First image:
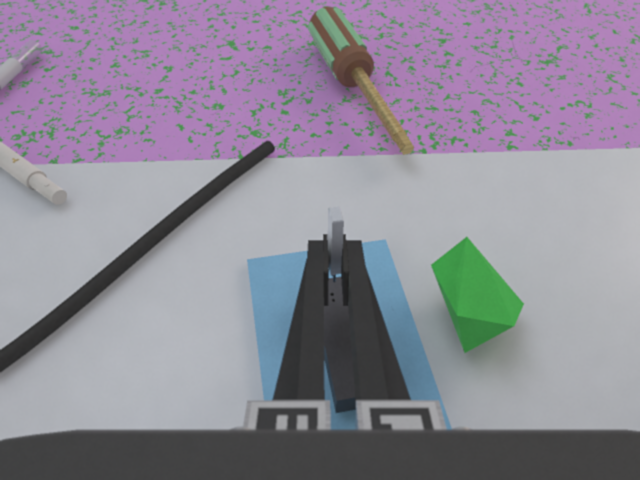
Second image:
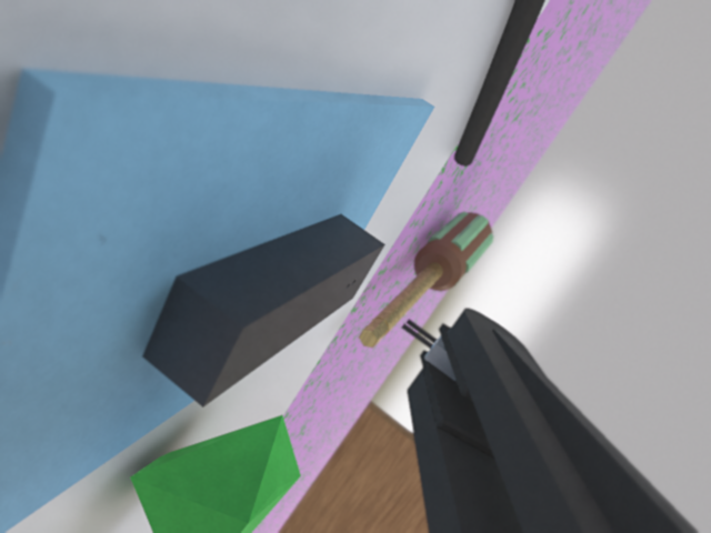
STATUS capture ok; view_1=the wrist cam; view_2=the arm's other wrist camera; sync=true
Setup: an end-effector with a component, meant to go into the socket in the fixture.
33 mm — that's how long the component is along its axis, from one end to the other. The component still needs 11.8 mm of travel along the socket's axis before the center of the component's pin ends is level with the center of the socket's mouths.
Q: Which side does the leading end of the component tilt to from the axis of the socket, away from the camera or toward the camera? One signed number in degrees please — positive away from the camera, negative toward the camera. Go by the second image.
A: 0.4

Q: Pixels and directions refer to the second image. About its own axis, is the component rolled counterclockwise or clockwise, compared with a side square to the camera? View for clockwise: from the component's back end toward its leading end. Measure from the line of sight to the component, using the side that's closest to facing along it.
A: counterclockwise

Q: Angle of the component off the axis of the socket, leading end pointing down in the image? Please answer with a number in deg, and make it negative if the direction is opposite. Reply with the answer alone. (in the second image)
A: -0.2

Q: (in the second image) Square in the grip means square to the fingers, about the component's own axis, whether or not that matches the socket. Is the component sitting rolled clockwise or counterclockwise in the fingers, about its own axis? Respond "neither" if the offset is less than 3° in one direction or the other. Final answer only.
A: counterclockwise
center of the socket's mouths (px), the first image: [332, 297]
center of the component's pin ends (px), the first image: [333, 278]
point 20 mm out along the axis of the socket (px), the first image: [334, 263]
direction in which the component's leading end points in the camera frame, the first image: [0.00, 0.63, 0.77]
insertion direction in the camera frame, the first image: [0.00, 0.64, 0.77]
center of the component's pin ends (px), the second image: [405, 323]
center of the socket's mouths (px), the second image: [351, 284]
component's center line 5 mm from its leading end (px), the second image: [428, 340]
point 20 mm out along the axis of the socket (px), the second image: [443, 351]
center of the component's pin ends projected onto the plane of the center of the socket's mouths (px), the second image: [351, 284]
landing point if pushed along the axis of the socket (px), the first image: [332, 297]

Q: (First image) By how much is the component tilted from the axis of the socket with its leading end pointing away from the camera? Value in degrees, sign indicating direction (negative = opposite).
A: 0.4
